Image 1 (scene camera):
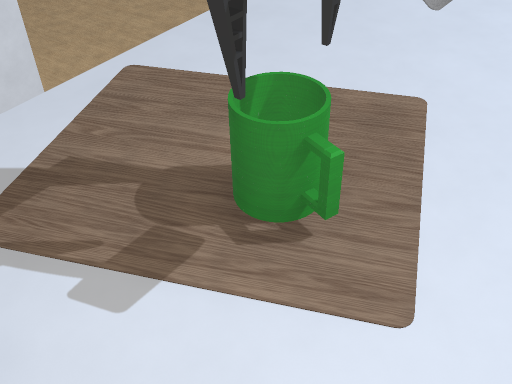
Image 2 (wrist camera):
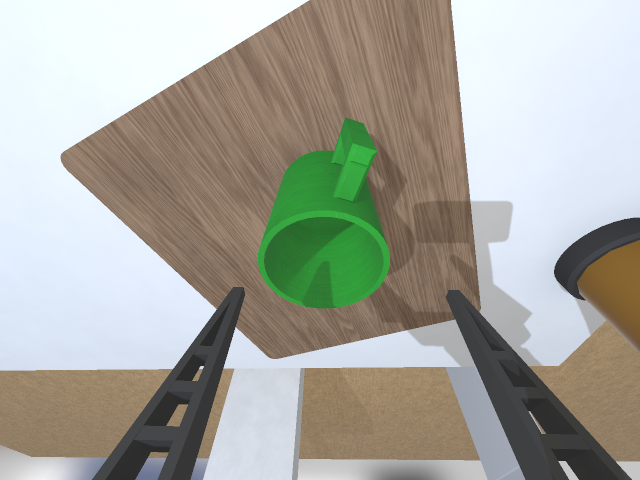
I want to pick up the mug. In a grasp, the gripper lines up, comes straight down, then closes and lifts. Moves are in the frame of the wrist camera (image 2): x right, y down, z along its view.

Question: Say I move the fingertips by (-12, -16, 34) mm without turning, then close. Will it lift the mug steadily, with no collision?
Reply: Yes

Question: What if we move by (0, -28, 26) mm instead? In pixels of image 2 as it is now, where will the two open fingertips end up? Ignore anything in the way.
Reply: (258, 228) and (423, 230)

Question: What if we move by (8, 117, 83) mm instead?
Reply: (286, 421) and (402, 424)
